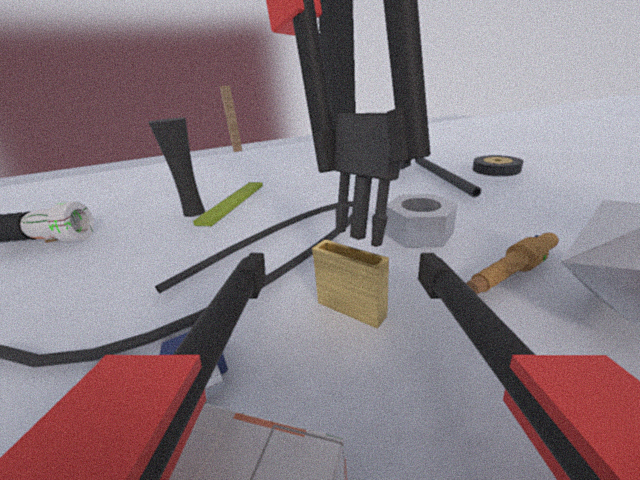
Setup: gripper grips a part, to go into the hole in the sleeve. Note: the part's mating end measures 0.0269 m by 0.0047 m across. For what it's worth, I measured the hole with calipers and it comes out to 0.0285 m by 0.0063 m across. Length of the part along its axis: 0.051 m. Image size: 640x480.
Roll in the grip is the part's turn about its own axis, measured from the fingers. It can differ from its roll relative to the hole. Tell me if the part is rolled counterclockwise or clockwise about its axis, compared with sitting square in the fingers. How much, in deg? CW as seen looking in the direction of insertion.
2° counterclockwise
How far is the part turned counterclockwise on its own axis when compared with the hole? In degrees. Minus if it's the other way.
-11
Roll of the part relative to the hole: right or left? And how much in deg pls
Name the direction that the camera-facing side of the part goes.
11° left
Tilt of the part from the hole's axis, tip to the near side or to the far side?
Near side
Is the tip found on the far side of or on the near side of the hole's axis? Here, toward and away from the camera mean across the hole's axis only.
Far side
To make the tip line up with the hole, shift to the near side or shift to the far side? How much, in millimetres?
11.3 mm to the near side
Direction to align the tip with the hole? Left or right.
Left
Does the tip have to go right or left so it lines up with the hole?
Left
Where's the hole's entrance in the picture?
(349, 253)
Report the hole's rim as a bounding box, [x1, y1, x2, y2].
[317, 242, 383, 266]
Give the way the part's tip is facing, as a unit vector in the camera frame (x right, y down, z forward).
[-0.06, 0.94, 0.32]
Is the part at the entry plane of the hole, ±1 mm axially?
Yes
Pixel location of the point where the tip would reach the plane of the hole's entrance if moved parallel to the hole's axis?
(357, 239)
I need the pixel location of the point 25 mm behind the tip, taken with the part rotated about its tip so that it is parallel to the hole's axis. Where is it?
(356, 183)
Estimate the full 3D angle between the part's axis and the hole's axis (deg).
12
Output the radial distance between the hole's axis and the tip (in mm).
12.0
